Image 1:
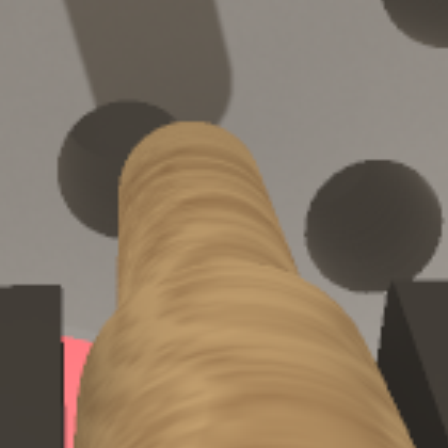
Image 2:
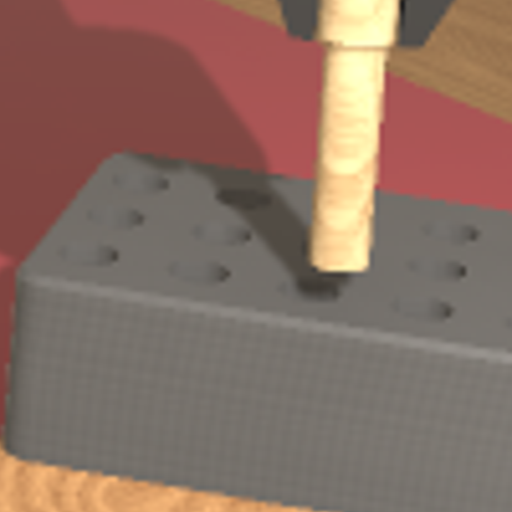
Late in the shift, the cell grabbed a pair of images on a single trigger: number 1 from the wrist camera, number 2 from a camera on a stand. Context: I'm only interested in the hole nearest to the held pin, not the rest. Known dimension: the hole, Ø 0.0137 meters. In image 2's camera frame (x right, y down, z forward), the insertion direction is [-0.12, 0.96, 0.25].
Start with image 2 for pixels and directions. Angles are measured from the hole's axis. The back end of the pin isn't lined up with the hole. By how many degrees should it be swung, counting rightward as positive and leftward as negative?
+2°
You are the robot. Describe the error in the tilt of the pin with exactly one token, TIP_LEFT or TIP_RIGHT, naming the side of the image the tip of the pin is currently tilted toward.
TIP_RIGHT
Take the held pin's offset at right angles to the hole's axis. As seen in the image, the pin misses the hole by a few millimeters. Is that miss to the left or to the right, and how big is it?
To the right, 5.5 mm
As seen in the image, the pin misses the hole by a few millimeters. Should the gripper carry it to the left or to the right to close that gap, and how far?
To the left, 5.5 mm
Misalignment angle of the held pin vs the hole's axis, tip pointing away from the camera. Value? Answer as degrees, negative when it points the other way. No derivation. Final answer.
0
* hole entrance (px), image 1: (127, 171)
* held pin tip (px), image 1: (190, 191)
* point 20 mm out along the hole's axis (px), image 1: (136, 224)
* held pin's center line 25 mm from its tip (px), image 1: (204, 270)
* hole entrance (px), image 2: (309, 289)
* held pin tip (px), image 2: (338, 261)
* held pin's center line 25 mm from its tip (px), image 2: (347, 153)
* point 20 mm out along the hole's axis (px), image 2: (319, 204)
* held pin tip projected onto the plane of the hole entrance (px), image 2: (334, 292)
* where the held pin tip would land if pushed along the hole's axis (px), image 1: (184, 173)
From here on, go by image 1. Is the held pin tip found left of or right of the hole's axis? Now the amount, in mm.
right, 5.5 mm
